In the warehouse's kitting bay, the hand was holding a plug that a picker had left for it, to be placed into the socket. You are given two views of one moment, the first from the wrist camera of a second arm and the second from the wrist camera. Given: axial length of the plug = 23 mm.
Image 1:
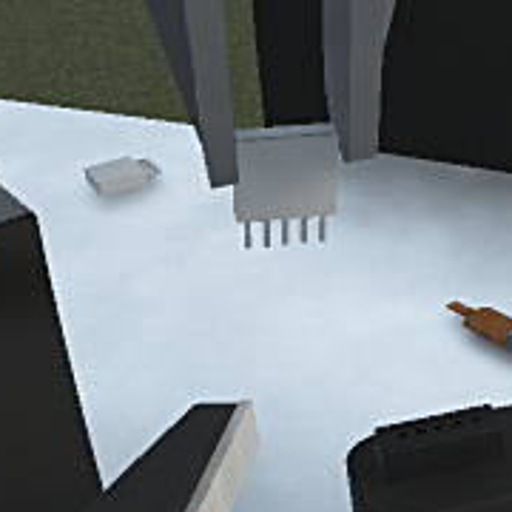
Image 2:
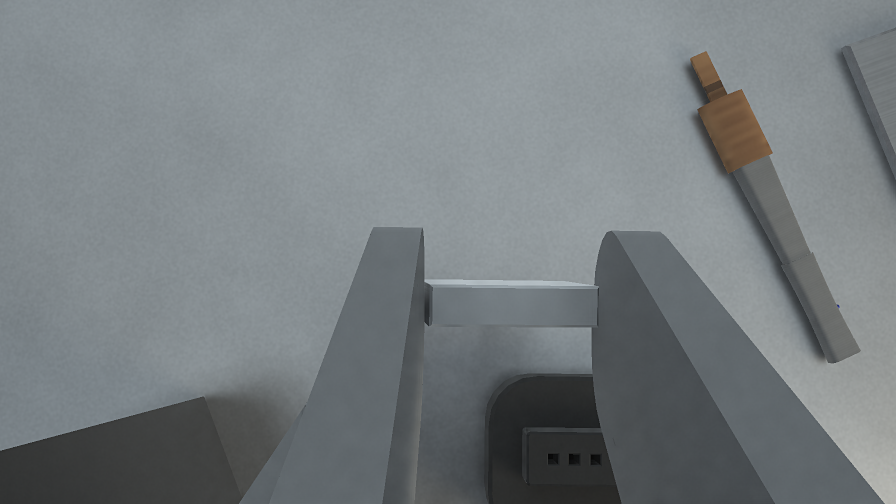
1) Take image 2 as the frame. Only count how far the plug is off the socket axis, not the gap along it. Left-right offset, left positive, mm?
20.1 mm

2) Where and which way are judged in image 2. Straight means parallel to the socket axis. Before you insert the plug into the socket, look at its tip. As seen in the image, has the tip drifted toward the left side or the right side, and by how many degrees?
The left side, 5 degrees

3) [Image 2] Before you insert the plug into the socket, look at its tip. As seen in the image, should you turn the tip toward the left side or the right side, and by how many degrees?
The right side, 5 degrees

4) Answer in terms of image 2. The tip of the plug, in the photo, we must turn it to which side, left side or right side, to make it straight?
right

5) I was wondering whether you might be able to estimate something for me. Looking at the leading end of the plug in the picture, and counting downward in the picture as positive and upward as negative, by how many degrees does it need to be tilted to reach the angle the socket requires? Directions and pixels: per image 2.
+6°

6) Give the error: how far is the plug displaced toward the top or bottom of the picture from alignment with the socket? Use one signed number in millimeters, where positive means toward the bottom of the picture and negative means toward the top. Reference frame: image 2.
-25.8 mm

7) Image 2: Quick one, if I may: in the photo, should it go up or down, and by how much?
Down, 25.8 mm
